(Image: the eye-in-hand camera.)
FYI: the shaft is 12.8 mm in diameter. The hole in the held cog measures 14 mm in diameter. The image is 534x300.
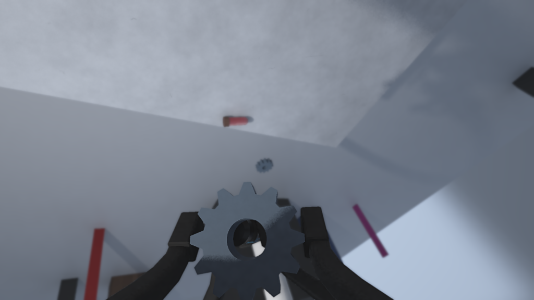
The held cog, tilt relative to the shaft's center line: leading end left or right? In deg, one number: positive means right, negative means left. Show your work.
Leading end at (250, 238)
10 mm back along its center line: (247, 238)
If it were straight, that would be at (247, 238)
The difference has a component of 0.0 px left
At about 2.8 px/mm, that's 0.0 / 2.8 = 0.0 mm
Its tail end leans asin(0.0 / 10) = 0° that way
Answer: 0

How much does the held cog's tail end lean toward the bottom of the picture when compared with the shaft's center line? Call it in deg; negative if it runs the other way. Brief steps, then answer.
Leading end at (250, 238)
10 mm back along its center line: (247, 238)
If it were straight, that would be at (247, 238)
The difference has a component of 0.0 px toward the top of the picture
At about 2.99 px/mm, that's 0.0 / 2.99 = 0.0 mm
Its tail end leans asin(0.0 / 10) = 0° that way
Answer: 0

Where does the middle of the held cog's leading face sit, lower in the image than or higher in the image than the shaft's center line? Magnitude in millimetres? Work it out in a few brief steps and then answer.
Leading end at (250, 238), shaft at (234, 230)
Gap along the axis ≈ 5.7 mm
Pushed straight on, it lands at (252, 237)
Its miss has a component of 7.3 px toward the bottom of the picture
Scale that way ≈ 2.53 px/mm
Offset = 7.3 / 2.53 = 2.9 mm
Answer: 2.9 mm lower
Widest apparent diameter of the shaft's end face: 22 px
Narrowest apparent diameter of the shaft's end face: 20 px
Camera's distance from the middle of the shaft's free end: 11.0 cm
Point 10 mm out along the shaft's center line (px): (229, 230)
